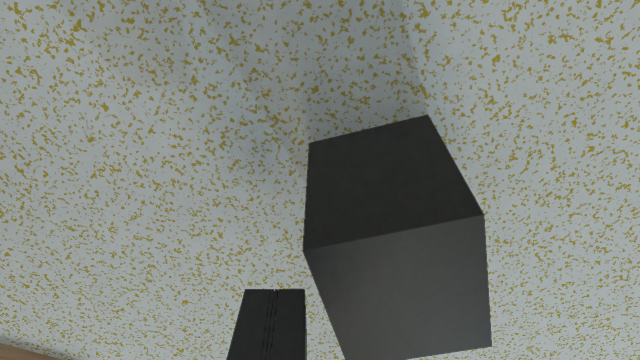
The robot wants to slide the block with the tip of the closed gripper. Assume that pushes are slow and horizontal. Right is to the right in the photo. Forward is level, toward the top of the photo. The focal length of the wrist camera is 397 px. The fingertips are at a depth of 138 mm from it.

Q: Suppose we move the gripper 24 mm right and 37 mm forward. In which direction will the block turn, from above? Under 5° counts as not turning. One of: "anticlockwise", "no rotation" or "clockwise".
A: clockwise

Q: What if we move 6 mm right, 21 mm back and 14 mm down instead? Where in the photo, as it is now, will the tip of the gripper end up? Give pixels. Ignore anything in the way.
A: (298, 316)
